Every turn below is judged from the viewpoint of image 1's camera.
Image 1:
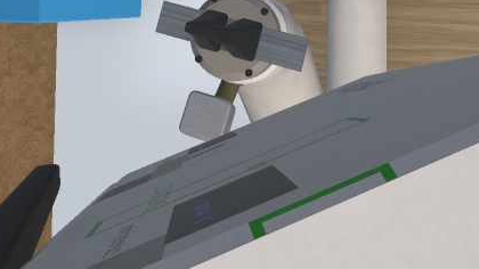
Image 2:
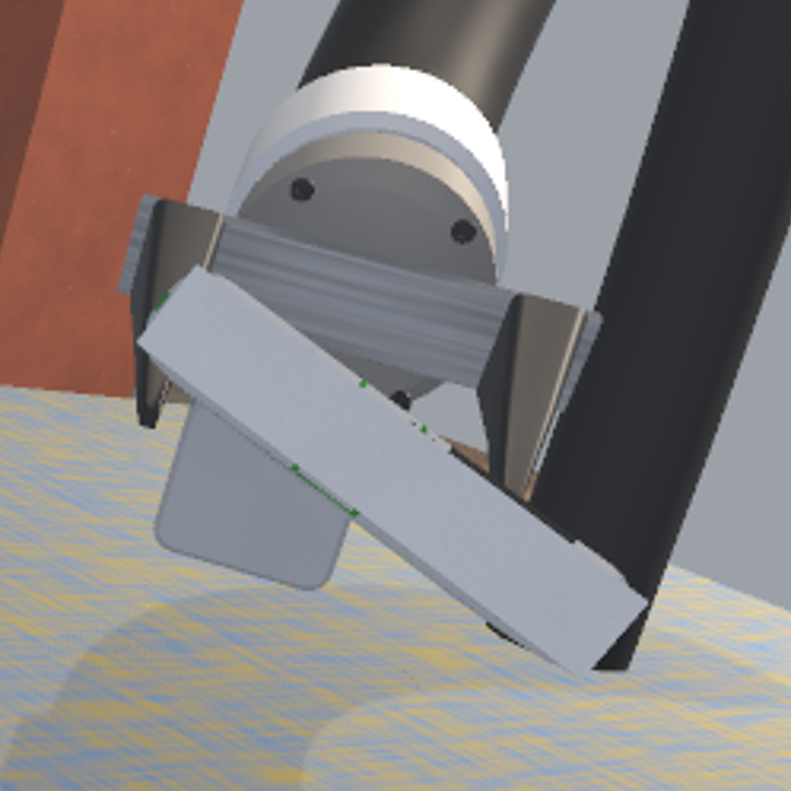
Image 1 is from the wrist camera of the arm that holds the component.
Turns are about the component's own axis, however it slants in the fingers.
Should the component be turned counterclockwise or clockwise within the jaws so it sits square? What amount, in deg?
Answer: 21° clockwise

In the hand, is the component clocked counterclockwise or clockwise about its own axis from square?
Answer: counterclockwise

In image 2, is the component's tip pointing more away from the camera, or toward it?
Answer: toward
